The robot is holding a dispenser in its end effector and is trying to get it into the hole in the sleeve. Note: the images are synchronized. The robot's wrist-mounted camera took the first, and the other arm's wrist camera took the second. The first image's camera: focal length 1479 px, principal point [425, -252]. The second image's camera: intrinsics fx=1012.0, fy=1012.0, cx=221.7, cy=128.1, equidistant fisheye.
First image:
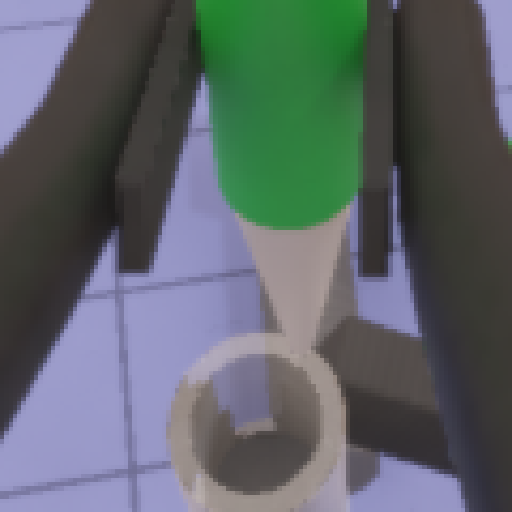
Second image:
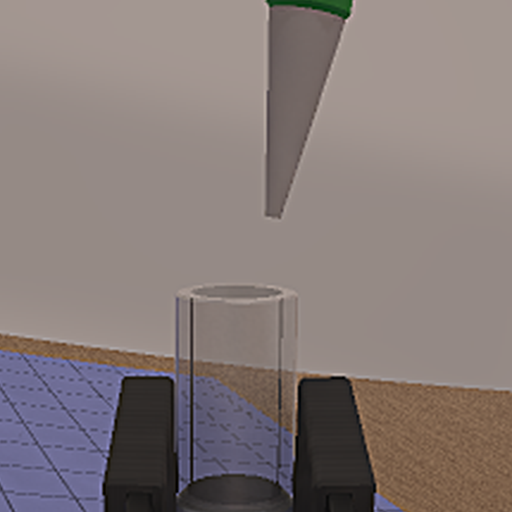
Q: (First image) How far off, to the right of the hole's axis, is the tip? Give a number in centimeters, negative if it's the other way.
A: 0.51
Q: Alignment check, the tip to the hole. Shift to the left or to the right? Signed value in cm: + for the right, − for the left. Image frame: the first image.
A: -0.51
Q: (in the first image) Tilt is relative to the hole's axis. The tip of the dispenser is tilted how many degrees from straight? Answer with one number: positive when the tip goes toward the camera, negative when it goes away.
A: +10°
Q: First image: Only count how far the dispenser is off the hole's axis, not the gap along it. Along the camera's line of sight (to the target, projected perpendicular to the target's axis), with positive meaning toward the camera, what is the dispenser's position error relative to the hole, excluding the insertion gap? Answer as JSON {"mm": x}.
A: {"mm": -3.0}
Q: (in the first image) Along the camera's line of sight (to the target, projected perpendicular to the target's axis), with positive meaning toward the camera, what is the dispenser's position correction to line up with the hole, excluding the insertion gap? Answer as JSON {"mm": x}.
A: {"mm": 3.0}
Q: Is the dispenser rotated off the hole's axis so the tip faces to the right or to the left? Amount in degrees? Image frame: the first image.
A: left, 1 degree
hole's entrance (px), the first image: [256, 421]
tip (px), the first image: [301, 344]
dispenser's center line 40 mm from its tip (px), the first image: [286, 83]
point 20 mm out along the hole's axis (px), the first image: [244, 357]
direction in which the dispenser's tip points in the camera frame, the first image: [-0.03, 0.76, 0.65]
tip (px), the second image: [272, 217]
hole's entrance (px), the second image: [236, 292]
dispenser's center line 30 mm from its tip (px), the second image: [308, 5]
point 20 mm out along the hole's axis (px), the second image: [237, 150]
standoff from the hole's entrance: 1.09 cm
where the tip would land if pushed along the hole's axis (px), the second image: [271, 295]
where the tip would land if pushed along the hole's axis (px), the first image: [304, 380]
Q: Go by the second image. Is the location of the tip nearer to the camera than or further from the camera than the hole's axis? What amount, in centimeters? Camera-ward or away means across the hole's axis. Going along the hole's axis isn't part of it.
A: nearer, 0.33 cm
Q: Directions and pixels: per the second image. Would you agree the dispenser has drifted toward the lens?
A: Yes
